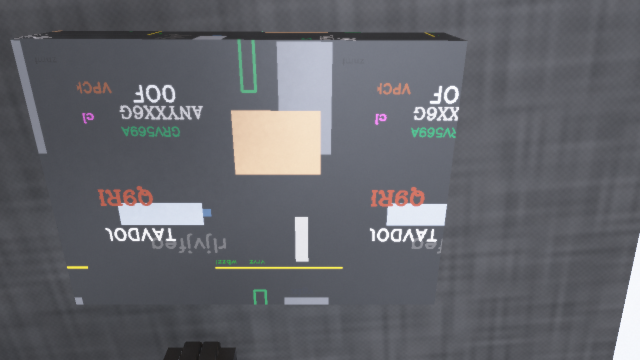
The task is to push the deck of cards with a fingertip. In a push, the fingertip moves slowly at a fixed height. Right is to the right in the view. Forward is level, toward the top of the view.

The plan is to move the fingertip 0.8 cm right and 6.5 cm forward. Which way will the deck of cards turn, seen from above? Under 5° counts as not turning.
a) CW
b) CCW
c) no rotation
a

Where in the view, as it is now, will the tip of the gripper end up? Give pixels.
(209, 165)

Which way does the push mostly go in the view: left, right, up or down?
up
